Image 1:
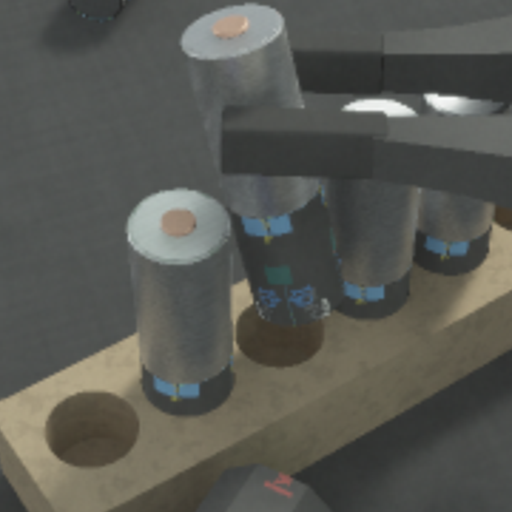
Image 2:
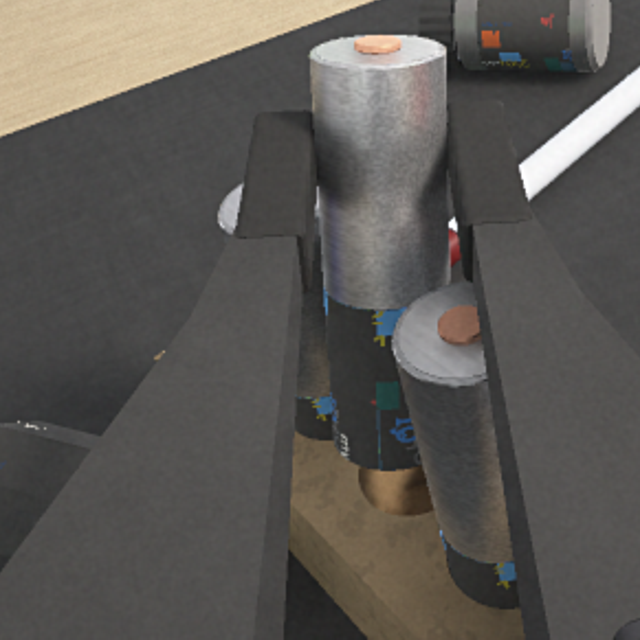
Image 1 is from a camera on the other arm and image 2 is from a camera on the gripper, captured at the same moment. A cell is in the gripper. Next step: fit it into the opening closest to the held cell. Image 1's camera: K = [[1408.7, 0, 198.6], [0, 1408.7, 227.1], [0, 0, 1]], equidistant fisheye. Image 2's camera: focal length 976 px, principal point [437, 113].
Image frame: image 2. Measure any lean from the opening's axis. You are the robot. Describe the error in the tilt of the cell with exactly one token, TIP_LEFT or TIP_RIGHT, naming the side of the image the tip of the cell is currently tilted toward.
TIP_LEFT
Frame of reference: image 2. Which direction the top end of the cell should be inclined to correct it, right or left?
It should be inclined to the left.
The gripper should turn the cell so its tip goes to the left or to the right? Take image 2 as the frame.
So the tip goes to the right.
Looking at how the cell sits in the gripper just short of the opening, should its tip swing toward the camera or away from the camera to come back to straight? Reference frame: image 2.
Its tip should swing 11° away from the camera.
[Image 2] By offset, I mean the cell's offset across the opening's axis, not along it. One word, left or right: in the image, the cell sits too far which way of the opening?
left
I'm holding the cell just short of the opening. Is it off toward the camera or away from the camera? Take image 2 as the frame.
It's off toward the camera.
